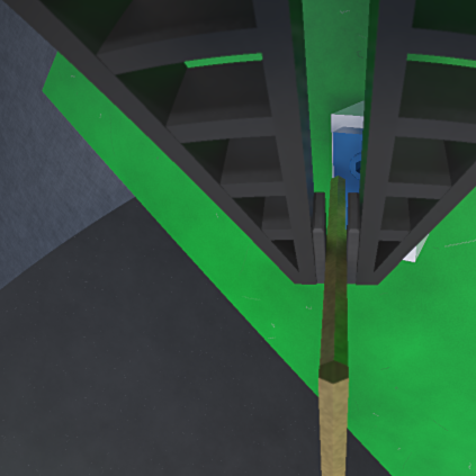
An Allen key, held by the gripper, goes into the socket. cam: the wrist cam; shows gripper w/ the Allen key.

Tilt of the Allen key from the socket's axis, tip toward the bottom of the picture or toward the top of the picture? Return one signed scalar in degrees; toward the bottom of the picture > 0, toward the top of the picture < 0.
-1

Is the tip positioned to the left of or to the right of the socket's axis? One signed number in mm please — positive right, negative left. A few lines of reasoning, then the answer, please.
Tip at (337, 182), socket at (362, 167)
Gap along the axis ≈ 10.8 mm
Pushed straight in, it lands at (350, 172)
Its miss has a component of 12.6 px left
Scale that way ≈ 2.98 px/mm
Offset = 12.6 / 2.98 = 4.2 mm
Final answer: -4.2

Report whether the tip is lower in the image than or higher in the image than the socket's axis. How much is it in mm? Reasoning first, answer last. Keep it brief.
Tip at (337, 182), socket at (362, 167)
Gap along the axis ≈ 10.8 mm
Pushed straight in, it lands at (350, 172)
Its miss has a component of 6.5 px toward the bottom of the picture
Scale that way ≈ 2.87 px/mm
Offset = 6.5 / 2.87 = 2.3 mm
Final answer: 2.3 mm lower

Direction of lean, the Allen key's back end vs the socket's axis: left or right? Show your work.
Tip at (337, 182)
50 mm back along its center line: (336, 264)
If it were straight, that would be at (254, 255)
The difference has a component of 76.5 px right
At about 4.3 px/mm, that's 76.5 / 4.3 = 17.8 mm
Its back end leans asin(17.8 / 50) = 21° that way, so its tip points left
Final answer: right

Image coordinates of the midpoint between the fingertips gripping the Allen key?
(336, 266)

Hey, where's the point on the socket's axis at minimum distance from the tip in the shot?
(351, 177)
